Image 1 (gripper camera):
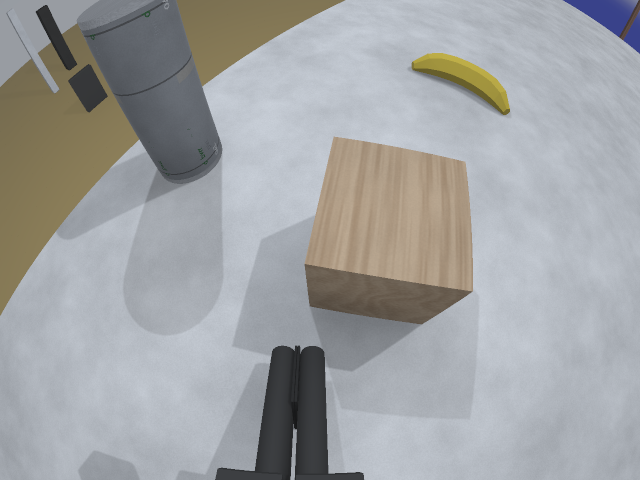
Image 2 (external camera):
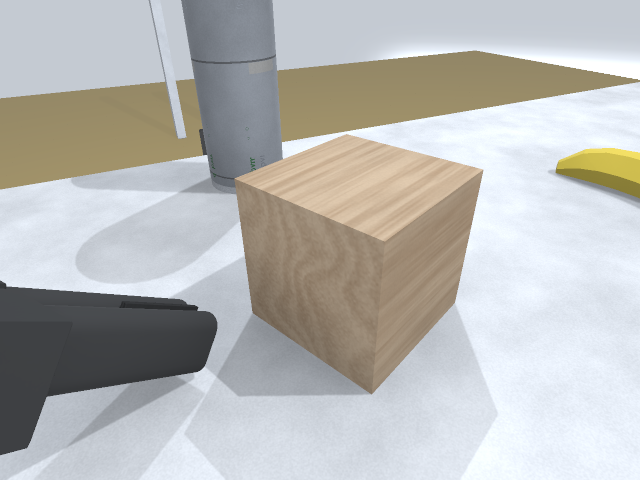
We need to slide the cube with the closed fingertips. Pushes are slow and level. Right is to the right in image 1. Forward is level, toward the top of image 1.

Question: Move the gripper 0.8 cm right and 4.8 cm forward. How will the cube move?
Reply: It slides, and turns clockwise by about 20° (seen from above).

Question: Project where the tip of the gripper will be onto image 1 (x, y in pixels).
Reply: (315, 272)

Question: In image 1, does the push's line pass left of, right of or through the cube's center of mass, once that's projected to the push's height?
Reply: Left of it
